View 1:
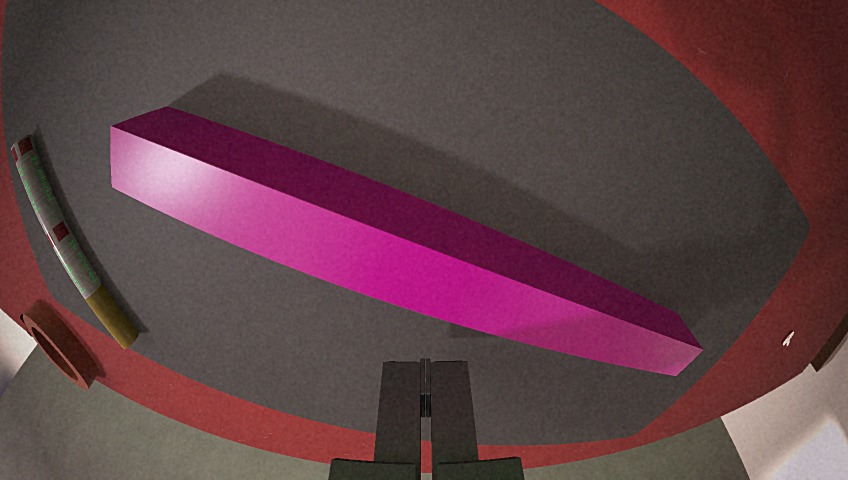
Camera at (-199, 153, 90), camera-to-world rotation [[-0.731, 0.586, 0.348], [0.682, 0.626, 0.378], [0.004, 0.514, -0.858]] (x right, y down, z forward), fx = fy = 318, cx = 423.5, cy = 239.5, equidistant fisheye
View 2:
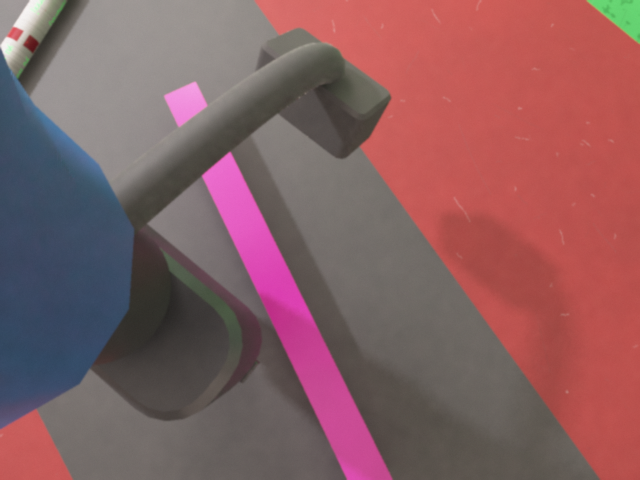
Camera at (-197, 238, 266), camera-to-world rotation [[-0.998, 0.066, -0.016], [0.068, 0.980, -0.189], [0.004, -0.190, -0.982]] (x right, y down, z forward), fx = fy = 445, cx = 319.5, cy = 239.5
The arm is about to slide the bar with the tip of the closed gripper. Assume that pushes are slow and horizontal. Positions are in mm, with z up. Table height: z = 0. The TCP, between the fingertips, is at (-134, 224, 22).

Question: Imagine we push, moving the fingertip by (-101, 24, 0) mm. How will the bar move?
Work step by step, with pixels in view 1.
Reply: The push goes from (425, 372) to (688, 250).
In view 1, it goes mostly right.
The center of mass is at (488, 277). Projected to the push's height, it's at (493, 294).
The push's line passes below the center of mass.
Pushing right, below the center of mass, turns it counterclockwise.
Answer: It slides, and turns counterclockwise by about 25° (seen from above).
